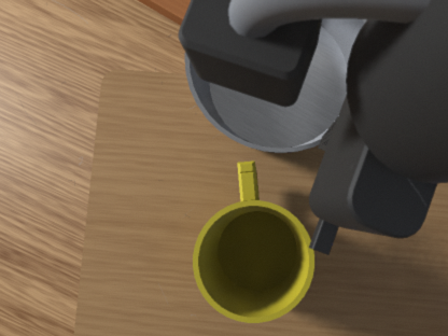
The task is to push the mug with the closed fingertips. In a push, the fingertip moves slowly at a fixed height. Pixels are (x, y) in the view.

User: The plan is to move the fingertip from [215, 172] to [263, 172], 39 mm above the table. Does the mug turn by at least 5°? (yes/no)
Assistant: yes
